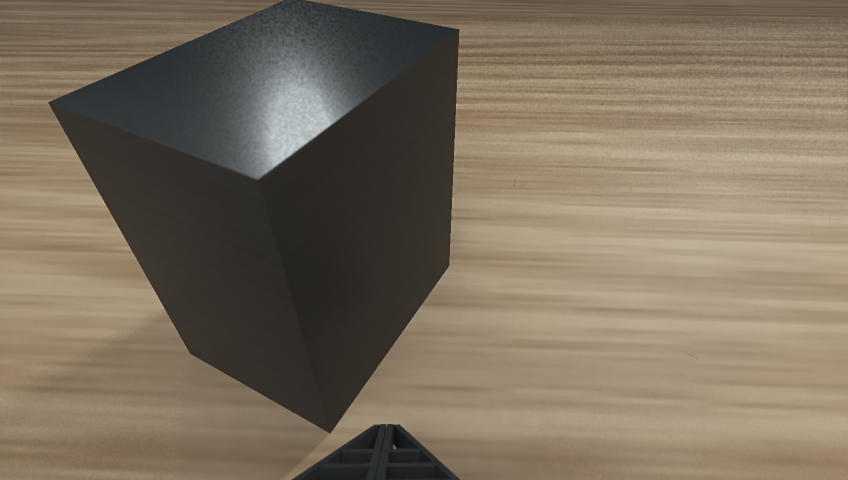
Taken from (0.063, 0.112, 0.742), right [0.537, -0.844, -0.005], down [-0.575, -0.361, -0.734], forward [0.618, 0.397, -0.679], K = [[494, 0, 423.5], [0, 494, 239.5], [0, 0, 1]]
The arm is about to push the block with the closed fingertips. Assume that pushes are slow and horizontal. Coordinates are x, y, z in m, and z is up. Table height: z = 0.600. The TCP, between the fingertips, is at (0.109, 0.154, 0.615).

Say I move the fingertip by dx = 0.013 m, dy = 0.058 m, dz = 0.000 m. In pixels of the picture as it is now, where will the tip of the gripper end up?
(265, 311)

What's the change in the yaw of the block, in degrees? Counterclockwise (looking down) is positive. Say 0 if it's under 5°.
-37

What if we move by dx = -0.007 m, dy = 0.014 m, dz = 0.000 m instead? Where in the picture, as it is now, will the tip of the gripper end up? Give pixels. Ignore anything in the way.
(329, 428)
